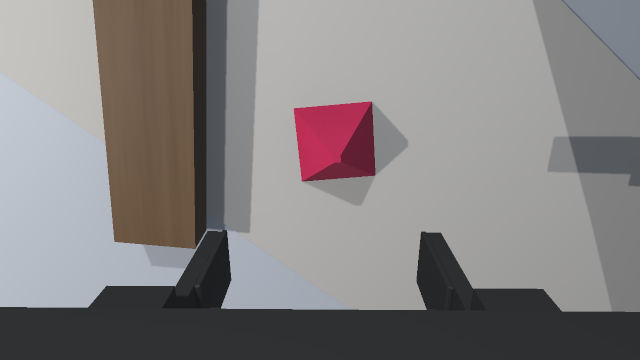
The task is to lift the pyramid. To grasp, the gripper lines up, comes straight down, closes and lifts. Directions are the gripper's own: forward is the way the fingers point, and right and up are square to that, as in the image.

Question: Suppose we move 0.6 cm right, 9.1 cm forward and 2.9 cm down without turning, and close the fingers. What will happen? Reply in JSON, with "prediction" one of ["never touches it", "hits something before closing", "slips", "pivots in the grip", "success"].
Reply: {"prediction": "never touches it"}

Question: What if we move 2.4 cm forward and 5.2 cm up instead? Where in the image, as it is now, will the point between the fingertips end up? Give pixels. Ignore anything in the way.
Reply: [324, 69]

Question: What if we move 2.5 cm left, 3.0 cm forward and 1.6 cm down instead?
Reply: [258, 250]

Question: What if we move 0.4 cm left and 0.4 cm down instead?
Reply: [310, 268]

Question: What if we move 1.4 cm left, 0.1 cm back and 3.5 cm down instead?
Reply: [280, 351]

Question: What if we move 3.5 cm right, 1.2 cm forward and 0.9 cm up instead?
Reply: [436, 211]

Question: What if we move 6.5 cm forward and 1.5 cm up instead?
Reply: [324, 147]

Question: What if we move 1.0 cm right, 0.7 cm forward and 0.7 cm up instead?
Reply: [357, 224]
